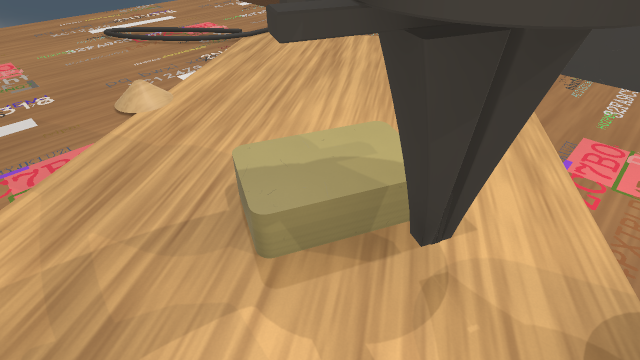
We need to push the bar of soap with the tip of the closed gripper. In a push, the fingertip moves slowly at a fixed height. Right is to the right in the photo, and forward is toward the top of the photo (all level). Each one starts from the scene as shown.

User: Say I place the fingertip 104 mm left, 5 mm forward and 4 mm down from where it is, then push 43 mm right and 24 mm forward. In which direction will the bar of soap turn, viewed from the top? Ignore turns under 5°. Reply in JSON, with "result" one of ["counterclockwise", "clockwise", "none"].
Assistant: {"result": "none"}

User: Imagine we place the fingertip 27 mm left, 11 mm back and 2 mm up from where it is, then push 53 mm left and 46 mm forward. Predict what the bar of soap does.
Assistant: It slides, and turns clockwise by about 40° (seen from above).

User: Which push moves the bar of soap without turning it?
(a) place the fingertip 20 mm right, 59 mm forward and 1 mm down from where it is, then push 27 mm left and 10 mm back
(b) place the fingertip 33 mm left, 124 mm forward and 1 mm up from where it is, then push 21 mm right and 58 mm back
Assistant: (a)

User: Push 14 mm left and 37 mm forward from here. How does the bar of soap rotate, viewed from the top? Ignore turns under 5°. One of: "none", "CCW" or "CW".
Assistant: CCW

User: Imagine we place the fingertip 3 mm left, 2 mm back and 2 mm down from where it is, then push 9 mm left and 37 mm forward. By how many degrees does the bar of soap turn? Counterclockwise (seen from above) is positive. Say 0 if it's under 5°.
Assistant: 15

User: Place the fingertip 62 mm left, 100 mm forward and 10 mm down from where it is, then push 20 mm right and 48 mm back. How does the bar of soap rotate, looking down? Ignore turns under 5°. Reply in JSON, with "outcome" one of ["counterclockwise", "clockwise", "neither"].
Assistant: {"outcome": "neither"}

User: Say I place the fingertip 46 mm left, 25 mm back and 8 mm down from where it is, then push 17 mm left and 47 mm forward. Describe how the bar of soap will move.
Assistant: It slides, and turns clockwise by about 20° (seen from above).

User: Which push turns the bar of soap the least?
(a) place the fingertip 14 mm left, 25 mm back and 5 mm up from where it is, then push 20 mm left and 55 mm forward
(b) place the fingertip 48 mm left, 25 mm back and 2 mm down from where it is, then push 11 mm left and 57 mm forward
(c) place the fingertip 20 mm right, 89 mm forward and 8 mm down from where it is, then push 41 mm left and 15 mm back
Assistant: (a)

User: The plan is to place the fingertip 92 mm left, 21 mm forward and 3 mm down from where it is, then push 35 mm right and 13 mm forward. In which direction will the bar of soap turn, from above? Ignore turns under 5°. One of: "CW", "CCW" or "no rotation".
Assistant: no rotation

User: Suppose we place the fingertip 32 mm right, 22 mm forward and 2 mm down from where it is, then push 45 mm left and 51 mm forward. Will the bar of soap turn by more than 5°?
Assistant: Yes
